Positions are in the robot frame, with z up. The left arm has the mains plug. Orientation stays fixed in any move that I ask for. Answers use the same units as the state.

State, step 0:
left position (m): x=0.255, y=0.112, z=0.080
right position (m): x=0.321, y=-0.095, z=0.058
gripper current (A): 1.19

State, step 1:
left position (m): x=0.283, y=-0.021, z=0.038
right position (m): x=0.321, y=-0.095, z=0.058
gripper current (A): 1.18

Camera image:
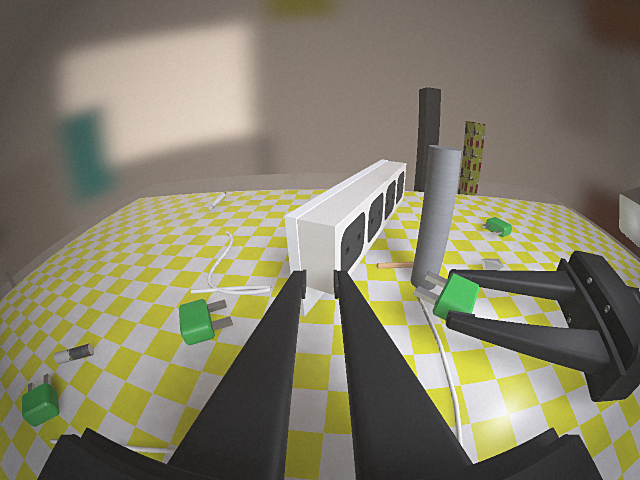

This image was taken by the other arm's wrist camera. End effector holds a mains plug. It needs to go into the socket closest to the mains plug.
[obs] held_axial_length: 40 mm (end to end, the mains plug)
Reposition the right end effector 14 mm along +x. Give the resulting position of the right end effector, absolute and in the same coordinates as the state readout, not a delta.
x=0.335, y=-0.095, z=0.058
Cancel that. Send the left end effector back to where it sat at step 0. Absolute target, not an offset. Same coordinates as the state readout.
x=0.255, y=0.112, z=0.080
